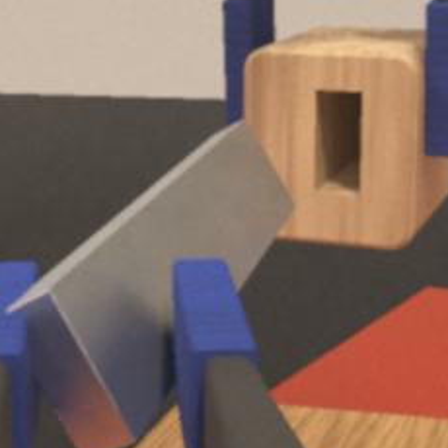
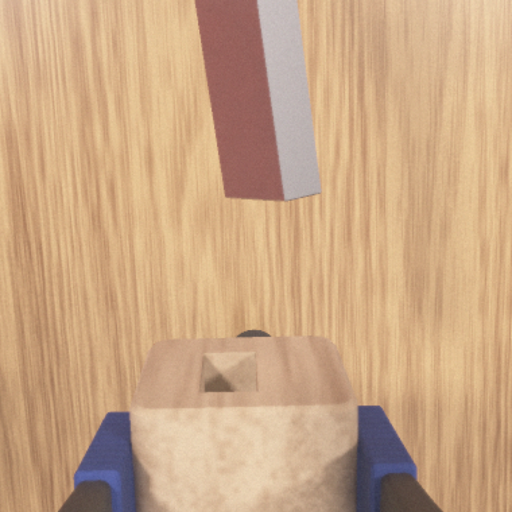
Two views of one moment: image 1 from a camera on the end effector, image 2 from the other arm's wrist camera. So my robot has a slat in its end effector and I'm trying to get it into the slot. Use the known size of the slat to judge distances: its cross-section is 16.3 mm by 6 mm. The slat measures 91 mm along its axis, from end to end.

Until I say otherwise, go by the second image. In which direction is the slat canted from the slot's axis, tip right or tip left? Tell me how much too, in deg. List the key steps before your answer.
Tip at (271,196)
20 mm back along its center line: (250,49)
If it were straight, that would be at (269,48)
The difference has a component of 18.6 px left
At about 7.38 px/mm, that's 18.6 / 7.38 = 2.5 mm
Its tail end leans asin(2.5 / 20) = 7° that way, so its tip points right
=> Right, 7°
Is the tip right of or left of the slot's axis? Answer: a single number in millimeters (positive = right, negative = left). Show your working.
Tip at (271,196), slot at (229,370)
Gap along the axis ≈ 25.8 mm
Pushed straight in, it lands at (273,369)
Its miss has a component of 44.8 px right
Scale that way ≈ 6.7 px/mm
Offset = 44.8 / 6.7 = 6.7 mm
=> 6.7
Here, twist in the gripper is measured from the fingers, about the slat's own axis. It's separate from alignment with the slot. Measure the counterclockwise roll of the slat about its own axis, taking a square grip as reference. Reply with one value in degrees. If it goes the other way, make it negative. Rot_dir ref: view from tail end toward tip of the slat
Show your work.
Across its tip, its midline runs from (253,200) to (288,192)
Square in the fingers, that would run from (250,199) to (292,192)
So it's rolled about 30° counterclockwise
=> 30
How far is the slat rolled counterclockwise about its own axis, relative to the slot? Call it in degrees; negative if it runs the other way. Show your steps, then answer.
Across its tip, its midline runs from (253,200) to (288,192)
Matched to the slot, that would run from (250,199) to (292,192)
So it's rolled about 30° counterclockwise
=> 30
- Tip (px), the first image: (255,170)
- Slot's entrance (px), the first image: (337,142)
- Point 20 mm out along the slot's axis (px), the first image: (306,165)
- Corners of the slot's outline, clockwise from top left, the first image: (315,89), (362,91), (360,196), (314,192)
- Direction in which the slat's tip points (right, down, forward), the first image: [0.30, -0.20, 0.93]
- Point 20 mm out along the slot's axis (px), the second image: (225,238)
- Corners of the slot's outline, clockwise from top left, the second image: (203,353), (255,351), (258,391), (198,392)
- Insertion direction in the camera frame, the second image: [0.02, 0.96, 0.26]
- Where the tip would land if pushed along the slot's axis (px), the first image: (300,140)
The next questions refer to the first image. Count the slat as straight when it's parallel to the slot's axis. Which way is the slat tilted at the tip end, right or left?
Left
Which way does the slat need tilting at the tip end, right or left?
Right
